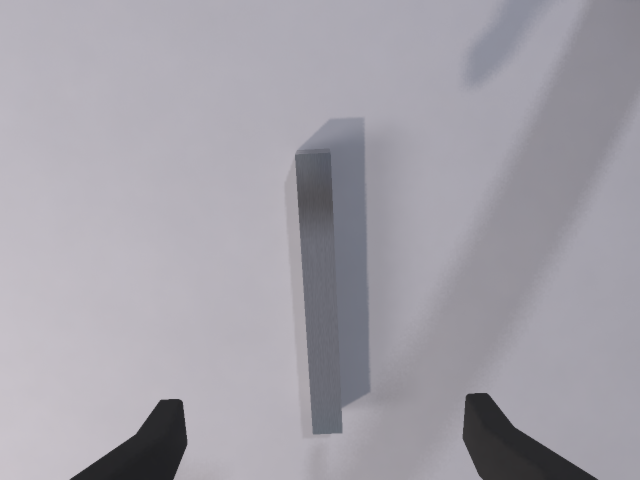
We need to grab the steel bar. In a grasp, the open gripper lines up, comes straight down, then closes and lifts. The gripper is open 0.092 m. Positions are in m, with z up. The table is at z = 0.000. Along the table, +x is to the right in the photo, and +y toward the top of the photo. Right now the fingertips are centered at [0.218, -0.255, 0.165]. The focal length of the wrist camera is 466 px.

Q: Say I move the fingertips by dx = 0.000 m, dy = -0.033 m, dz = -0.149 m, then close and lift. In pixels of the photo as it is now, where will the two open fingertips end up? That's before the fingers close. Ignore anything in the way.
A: [250, 317] and [390, 314]

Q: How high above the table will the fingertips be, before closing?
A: 0.016 m

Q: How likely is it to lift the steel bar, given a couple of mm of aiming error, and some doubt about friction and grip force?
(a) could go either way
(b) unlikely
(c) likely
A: c
